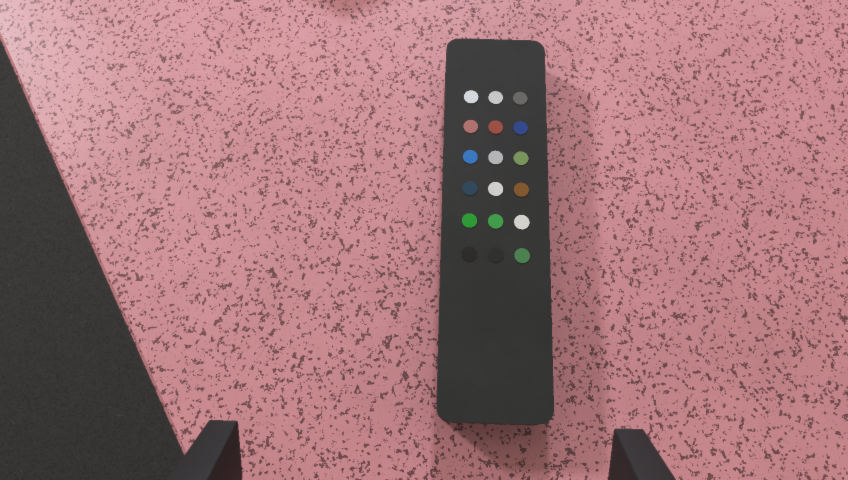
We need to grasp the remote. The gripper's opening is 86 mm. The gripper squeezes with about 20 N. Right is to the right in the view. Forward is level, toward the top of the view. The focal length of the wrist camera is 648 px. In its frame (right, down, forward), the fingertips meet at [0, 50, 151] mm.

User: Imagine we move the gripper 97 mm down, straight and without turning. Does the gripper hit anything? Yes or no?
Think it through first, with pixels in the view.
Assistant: Path of the gripper's tip: [425, 454] to [425, 449]
Height above the table: 143 mm to 46 mm
Nothing is in the way.
Answer: No
